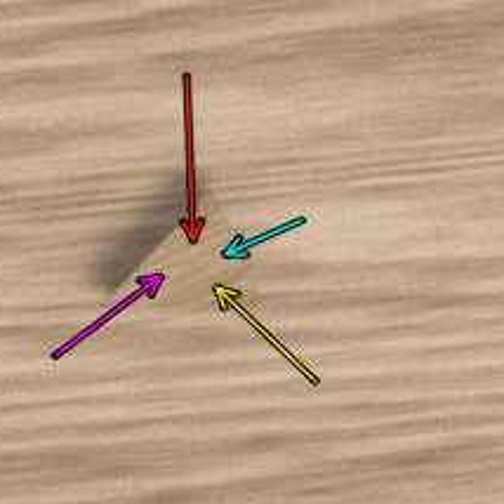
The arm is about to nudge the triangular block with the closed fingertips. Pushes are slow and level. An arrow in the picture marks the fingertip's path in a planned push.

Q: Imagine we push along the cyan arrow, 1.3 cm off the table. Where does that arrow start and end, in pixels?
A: From [302, 220] to [226, 253]

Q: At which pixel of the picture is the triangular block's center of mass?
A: [193, 266]

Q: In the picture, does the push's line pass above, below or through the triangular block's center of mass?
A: Through it

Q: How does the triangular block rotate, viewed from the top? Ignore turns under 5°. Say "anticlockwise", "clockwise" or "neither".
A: neither
